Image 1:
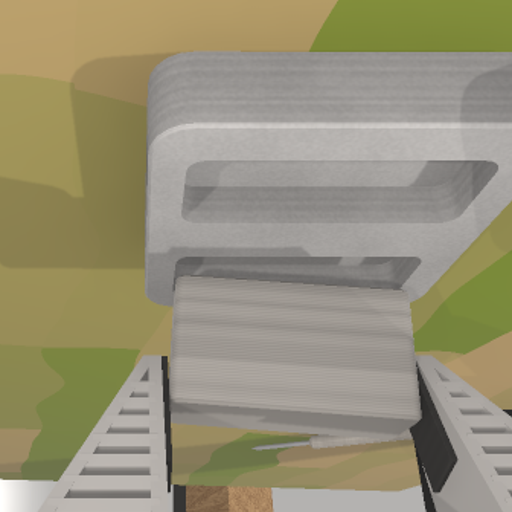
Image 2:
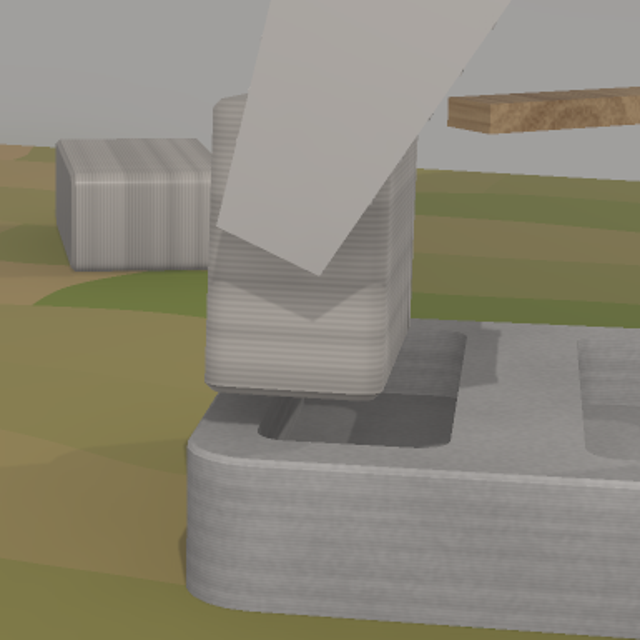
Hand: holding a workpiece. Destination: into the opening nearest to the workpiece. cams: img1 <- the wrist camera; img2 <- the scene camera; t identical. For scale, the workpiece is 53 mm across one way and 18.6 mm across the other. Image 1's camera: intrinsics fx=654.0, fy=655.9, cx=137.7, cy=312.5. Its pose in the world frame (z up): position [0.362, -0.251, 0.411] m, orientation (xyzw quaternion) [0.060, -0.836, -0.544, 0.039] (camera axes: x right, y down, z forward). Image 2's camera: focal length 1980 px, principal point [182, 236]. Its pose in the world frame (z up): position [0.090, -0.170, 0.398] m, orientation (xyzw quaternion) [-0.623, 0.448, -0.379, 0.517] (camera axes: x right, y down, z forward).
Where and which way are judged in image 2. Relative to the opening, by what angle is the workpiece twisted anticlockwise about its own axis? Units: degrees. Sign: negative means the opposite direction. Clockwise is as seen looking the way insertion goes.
0
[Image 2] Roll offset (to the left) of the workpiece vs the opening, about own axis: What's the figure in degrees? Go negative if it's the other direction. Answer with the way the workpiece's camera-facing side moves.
0
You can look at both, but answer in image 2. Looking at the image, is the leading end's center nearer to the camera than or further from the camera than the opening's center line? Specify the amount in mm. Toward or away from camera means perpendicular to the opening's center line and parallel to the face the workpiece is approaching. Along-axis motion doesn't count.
Further, 1 mm
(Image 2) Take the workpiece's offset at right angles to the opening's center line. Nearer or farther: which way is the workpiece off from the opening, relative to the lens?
Farther
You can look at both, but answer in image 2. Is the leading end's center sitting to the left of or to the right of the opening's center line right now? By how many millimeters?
Left, 6 mm
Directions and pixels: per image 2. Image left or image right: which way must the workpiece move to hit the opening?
Image right
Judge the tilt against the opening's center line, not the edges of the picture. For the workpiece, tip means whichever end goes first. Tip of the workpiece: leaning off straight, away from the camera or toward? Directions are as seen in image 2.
Toward
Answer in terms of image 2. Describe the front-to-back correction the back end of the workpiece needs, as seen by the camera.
Leaning toward the camera
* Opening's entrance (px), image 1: [291, 277]
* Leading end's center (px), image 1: [285, 297]
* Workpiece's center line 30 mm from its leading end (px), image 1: [287, 420]
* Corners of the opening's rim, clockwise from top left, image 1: [176, 256], [426, 256], [393, 296], [172, 296]
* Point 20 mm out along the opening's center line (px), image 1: [300, 359]
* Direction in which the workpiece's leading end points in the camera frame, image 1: [0.08, -0.91, 0.41]
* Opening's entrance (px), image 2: [371, 379]
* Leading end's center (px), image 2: [316, 357]
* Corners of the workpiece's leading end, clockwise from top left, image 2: [272, 322], [403, 329], [372, 401], [209, 391]
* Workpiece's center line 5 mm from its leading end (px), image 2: [318, 314]
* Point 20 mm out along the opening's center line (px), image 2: [376, 207]
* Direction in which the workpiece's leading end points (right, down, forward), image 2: [-0.03, 0.99, 0.10]
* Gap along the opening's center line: 2 mm
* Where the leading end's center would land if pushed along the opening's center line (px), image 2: [316, 375]
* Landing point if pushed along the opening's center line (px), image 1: [284, 289]
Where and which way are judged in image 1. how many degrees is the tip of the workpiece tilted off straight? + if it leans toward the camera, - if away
-2°
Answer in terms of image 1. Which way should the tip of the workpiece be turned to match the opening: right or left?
Left
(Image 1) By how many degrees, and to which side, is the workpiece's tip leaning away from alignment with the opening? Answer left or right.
4 degrees, right
